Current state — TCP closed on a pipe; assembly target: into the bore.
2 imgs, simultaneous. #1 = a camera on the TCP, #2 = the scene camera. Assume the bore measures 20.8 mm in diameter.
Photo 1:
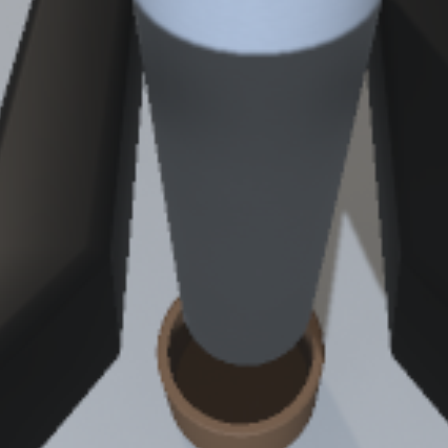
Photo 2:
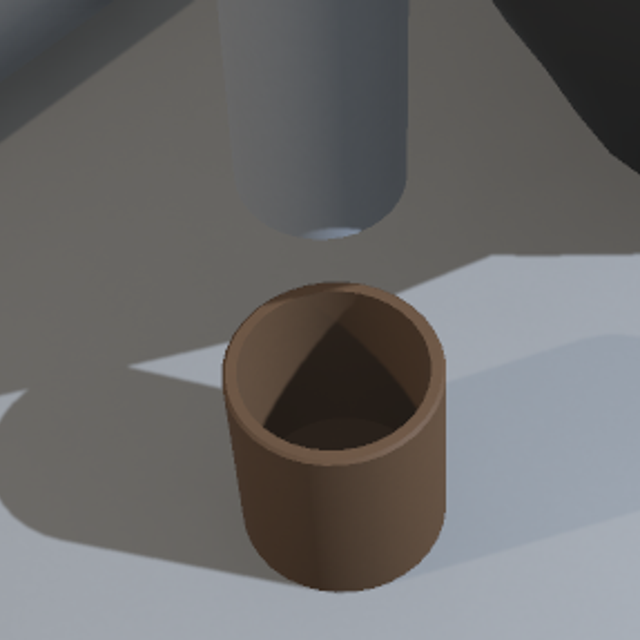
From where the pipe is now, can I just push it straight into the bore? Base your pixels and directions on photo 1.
Yes. It's lined up and straight, so slide it straight in.
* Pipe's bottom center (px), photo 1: [247, 299]
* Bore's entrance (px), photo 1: [240, 349]
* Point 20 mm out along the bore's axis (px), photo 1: [239, 317]
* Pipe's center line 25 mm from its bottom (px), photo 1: [248, 248]
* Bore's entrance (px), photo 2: [333, 368]
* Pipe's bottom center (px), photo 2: [320, 172]
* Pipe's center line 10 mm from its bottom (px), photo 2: [317, 97]
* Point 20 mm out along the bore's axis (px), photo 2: [324, 249]
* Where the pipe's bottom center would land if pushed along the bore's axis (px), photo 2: [335, 360]
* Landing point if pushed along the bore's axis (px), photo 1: [248, 349]
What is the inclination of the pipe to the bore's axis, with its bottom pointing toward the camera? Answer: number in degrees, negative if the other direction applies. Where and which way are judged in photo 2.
0
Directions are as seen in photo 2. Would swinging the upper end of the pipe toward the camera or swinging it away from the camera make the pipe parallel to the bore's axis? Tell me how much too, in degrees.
0°
